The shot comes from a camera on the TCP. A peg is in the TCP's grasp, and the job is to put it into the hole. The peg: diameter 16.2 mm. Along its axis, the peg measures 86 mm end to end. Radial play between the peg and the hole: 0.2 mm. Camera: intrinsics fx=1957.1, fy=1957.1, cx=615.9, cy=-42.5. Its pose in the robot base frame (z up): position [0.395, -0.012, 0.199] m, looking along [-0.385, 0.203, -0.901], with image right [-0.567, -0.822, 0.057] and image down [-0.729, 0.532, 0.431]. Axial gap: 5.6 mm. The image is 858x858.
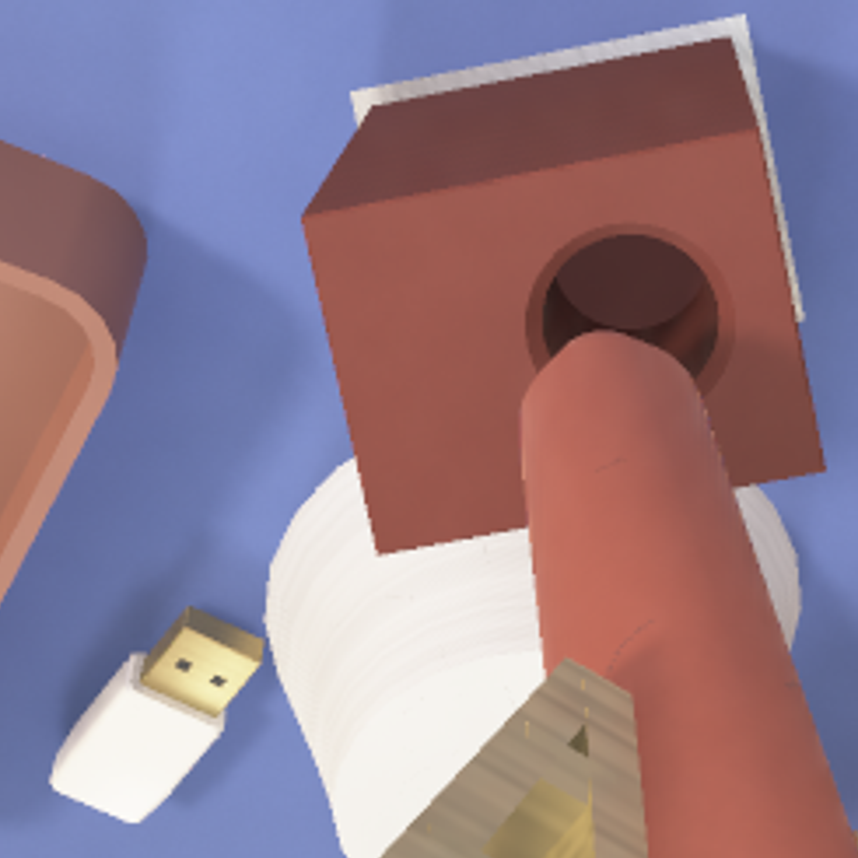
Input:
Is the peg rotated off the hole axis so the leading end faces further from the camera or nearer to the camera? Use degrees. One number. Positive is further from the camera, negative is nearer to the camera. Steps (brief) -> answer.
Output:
Leading end at [601, 383]
50 mm back along its center line: [669, 682]
If it were straight, that would be at [592, 645]
The difference has a component of 38.3 px further from the camera
At about 14.45 px/mm, that's 38.3 / 14.45 = 2.7 mm
Its tail end leans asin(2.7 / 50) = 3° that way, so its leading end points nearer to the camera
Answer: -3

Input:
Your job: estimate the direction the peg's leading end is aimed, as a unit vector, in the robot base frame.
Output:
[-0.19, 0.18, -0.96]

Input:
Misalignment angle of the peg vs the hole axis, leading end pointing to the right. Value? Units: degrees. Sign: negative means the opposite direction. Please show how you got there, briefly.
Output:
Leading end at [601, 383]
50 mm back along its center line: [669, 682]
If it were straight, that would be at [592, 645]
The difference has a component of 78.2 px to the right
At about 15.28 px/mm, that's 78.2 / 15.28 = 5.1 mm
Its tail end leans asin(5.1 / 50) = 6° that way, so its leading end points to the left
Answer: -6

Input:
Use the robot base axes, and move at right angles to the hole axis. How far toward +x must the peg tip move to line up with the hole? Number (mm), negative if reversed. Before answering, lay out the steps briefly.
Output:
Move to the right ≈ 2.5 mm, along [-0.58, -0.81, 0.07]
Move further from the camera ≈ -3.6 mm, along [-0.76, 0.57, 0.31]
x: 2.5 × -0.58 + -3.6 × -0.76 = 1.3 mm
Answer: 1.3

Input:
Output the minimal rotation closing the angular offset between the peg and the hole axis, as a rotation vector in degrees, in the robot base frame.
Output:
[-3, 6, 2]

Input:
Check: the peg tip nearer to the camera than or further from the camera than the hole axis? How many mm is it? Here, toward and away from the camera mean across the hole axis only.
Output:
further, 3.6 mm

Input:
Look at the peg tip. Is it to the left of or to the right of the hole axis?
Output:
left

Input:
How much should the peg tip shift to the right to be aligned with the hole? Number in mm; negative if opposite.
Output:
2.5

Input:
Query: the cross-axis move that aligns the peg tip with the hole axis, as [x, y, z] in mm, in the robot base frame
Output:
[1.3, -4.1, -1.0]
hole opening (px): [630, 325]
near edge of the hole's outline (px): [632, 238]
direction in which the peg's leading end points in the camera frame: [-0.10, -0.18, 0.98]
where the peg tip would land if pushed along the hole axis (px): [602, 362]
